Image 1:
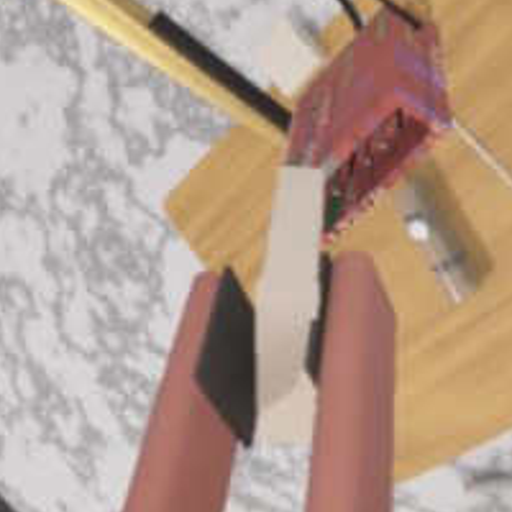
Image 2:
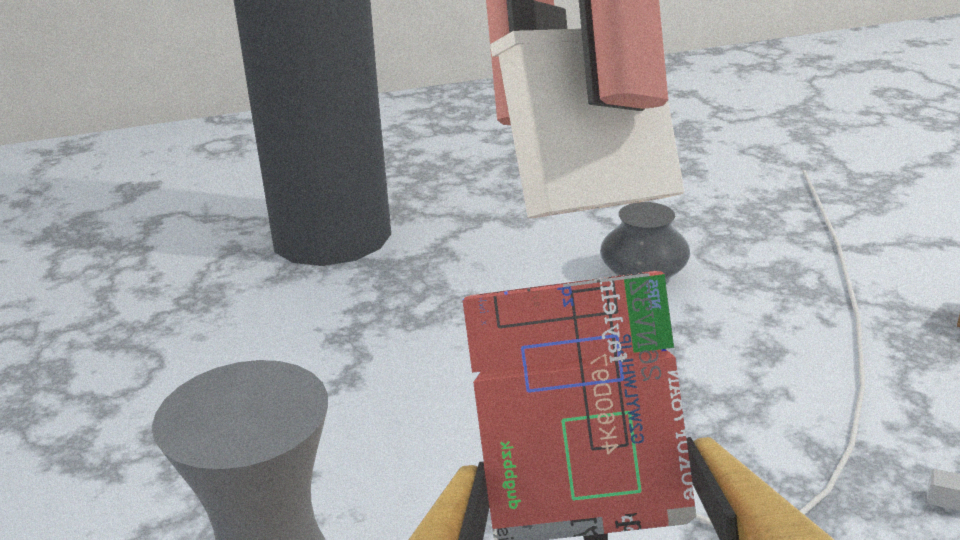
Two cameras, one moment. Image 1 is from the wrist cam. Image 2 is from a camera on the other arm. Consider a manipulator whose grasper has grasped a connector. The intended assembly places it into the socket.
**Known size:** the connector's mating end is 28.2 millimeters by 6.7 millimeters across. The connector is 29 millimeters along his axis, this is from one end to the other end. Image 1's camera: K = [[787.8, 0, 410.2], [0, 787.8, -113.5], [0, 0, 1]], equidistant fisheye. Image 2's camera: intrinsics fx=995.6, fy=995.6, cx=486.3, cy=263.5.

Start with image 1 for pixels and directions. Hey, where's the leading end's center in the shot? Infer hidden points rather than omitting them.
[299, 240]

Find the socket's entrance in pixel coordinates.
[358, 175]

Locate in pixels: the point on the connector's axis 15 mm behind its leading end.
[292, 304]

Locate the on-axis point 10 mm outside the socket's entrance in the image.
[356, 212]

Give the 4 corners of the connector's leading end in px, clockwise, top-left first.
[279, 164], [325, 168], [317, 306], [276, 303]

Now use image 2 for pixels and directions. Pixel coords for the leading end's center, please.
[608, 205]

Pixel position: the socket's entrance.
[562, 283]

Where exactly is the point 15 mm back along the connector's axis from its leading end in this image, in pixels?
[592, 116]

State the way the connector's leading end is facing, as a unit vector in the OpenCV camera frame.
[0.18, 0.98, -0.01]

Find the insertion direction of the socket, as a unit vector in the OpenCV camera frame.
[0.13, 0.99, -0.01]

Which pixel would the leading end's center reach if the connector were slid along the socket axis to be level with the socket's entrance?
[617, 277]

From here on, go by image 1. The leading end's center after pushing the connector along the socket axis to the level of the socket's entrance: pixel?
[306, 195]

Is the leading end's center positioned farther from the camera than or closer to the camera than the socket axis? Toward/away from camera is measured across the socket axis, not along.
Farther

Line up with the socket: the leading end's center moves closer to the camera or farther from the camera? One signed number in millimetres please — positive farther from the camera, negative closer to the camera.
-6

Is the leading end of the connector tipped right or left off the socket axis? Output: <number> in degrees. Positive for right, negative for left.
-1

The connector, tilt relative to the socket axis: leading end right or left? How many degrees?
1° left

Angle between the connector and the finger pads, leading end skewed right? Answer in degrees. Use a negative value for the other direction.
-4

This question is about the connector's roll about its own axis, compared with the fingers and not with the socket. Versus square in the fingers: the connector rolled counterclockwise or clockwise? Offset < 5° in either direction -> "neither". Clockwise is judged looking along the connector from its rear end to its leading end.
Clockwise

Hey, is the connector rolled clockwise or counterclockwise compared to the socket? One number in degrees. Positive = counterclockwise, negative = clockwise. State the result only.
34

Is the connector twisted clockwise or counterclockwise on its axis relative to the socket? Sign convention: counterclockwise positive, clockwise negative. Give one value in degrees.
34

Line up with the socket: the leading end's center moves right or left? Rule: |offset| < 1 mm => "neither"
Right

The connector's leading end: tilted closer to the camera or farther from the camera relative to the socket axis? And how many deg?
2° farther

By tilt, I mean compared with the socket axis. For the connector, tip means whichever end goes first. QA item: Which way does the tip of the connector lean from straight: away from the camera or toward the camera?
The tip leans 2° away from the camera.
